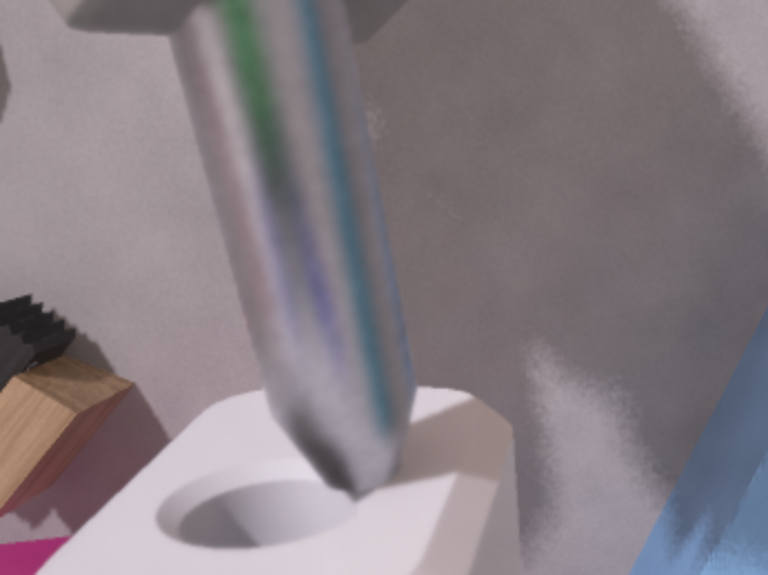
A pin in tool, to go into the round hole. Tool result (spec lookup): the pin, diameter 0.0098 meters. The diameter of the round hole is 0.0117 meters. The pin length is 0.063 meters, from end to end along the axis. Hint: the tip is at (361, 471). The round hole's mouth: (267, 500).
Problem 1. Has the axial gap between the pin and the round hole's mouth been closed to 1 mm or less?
Yes
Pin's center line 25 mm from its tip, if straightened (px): (312, 97)
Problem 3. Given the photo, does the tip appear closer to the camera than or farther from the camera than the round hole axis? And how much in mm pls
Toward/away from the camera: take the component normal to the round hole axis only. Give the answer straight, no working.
Farther, 1.7 mm
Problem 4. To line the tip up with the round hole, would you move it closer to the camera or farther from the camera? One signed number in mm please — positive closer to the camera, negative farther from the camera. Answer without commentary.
1.7
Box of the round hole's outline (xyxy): [174, 465, 356, 540]
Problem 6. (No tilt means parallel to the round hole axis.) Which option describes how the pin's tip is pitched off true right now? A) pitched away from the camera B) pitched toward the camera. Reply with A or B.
A
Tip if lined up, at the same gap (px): (266, 493)
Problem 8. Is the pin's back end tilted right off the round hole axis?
No
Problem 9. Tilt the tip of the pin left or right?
Left
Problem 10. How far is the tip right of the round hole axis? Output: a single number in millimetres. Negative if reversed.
6.4
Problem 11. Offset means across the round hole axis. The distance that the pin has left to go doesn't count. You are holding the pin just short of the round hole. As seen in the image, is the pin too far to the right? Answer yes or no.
Yes
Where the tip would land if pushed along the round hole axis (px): (362, 477)
